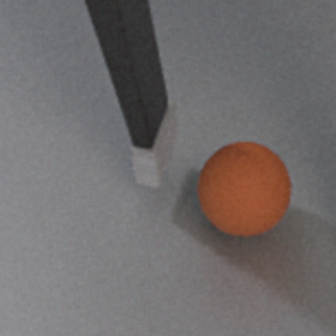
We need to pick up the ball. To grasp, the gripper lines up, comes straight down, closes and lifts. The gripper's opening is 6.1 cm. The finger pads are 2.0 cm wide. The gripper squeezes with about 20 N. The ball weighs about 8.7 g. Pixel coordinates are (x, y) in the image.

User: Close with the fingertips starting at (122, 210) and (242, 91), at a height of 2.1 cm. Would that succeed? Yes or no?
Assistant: No
